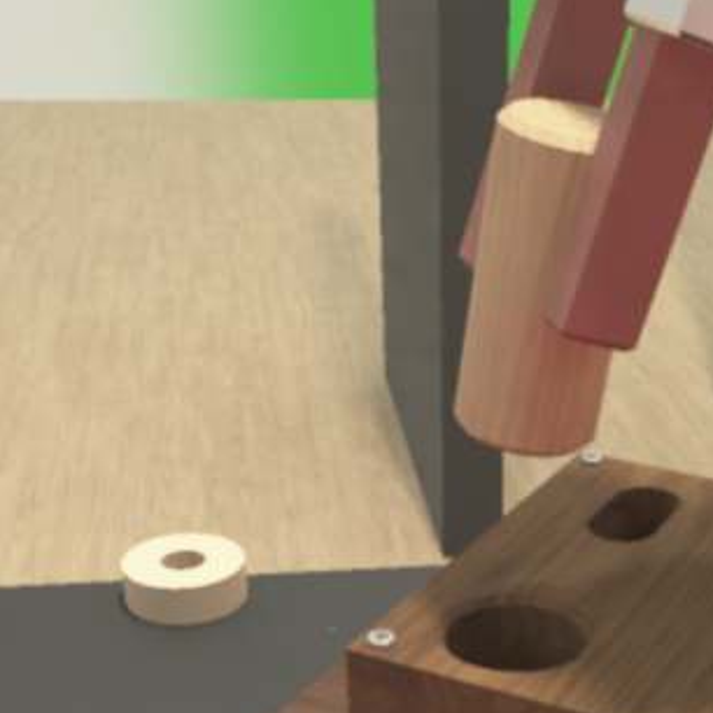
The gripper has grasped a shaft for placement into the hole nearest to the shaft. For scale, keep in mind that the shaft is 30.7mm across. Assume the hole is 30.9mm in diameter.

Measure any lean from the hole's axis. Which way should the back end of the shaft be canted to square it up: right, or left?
It should be canted left.

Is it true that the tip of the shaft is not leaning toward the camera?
Yes

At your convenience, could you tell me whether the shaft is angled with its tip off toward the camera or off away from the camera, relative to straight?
Away

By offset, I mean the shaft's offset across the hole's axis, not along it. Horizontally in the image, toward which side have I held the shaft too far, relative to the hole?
The right.

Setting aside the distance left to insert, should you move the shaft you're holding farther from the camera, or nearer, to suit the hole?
Nearer
